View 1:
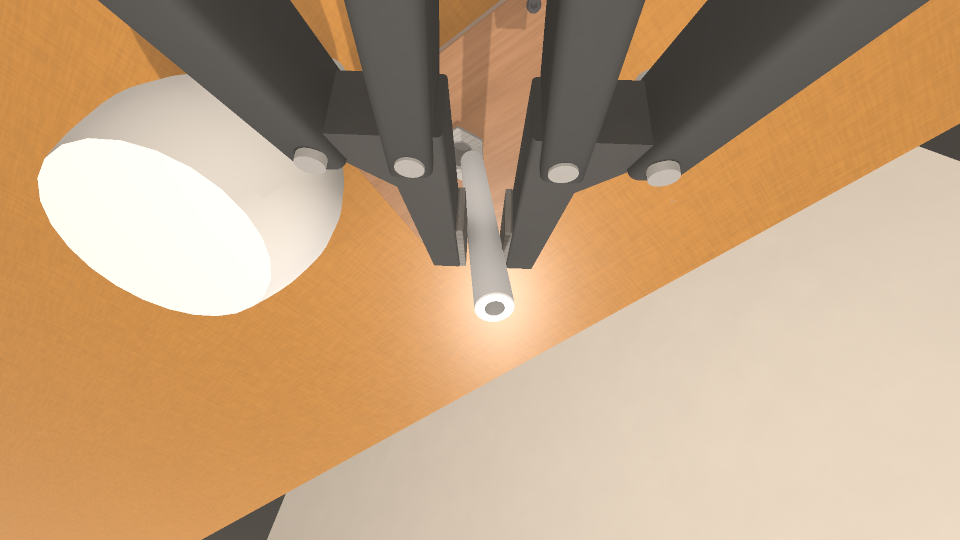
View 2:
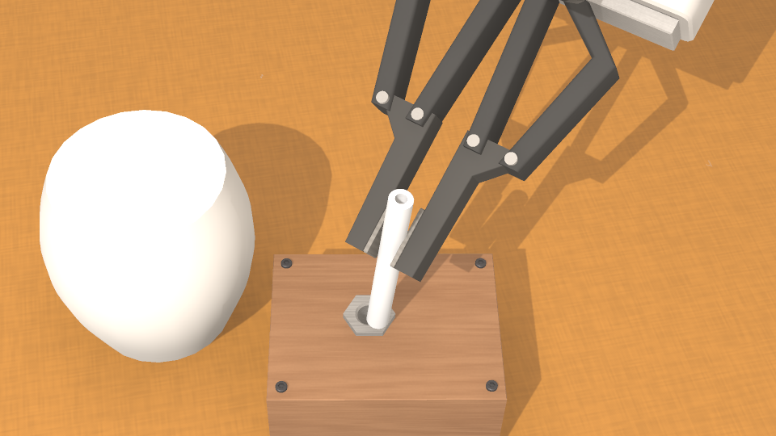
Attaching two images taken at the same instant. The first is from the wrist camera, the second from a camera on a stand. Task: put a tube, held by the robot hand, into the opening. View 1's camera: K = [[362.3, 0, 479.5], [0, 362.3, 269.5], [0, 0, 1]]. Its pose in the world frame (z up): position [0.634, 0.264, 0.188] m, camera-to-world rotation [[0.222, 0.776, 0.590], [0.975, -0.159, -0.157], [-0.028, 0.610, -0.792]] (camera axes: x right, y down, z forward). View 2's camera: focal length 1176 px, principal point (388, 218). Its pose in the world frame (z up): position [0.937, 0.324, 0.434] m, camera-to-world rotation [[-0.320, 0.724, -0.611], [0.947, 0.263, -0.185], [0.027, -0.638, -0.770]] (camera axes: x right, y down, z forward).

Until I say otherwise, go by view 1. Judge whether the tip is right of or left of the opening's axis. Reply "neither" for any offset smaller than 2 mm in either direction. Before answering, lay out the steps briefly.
Tip at (472, 161), opening at (459, 155)
Gap along the axis ≈ 2.0 mm
Pushed straight in, it lands at (472, 159)
Its miss has a component of 13.2 px right
Scale that way ≈ 2.56 px/mm
Offset = 13.2 / 2.56 = 5.2 mm
So: right
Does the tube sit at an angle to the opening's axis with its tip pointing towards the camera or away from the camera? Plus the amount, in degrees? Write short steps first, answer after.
If it were straight, the tube would be seen about 21° from end-on
It's seen about 22° from end-on
Its rear end leans 22 - 21 = 1° away from the camera, so its tip points towards the camera
So: 1° towards
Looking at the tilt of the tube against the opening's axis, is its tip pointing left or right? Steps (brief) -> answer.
Tip at (472, 161)
50 mm back along its center line: (482, 231)
If it were straight, that would be at (463, 228)
The difference has a component of 19.2 px right
At about 3.55 px/mm, that's 19.2 / 3.55 = 5.4 mm
Its rear end leans asin(5.4 / 50) = 6° that way, so its tip points left
So: left
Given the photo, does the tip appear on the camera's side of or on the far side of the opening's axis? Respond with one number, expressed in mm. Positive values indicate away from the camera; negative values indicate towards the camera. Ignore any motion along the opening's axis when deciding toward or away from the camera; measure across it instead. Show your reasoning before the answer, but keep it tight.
View 1: tip at (472, 161), opening at (459, 155)
View 2: tip at (377, 319), opening at (369, 313)
Let g be the gap along the axis, d the offset away from view 1's camera, and s the offset to the right in view 1
s ≈ 5.1 mm
In view 1 it looks 1.2 mm out along the axis: 0.35 g + 0.93 d - 0.05 s = 1.2
In view 2 it looks -2.1 mm out along the axis: 0.57 g - 0.62 d - 0.54 s = -2.1
Solving: g = 2.0 mm, d = 0.8 mm
So: +0.8
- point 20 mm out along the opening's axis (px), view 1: (455, 176)
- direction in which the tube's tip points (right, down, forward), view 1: [-0.08, -0.63, 0.78]
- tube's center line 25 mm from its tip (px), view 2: (384, 285)
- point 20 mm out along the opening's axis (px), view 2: (370, 283)
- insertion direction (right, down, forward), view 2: [-0.03, 0.64, 0.77]
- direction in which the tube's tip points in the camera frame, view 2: [-0.11, 0.58, 0.81]
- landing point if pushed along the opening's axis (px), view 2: (377, 322)
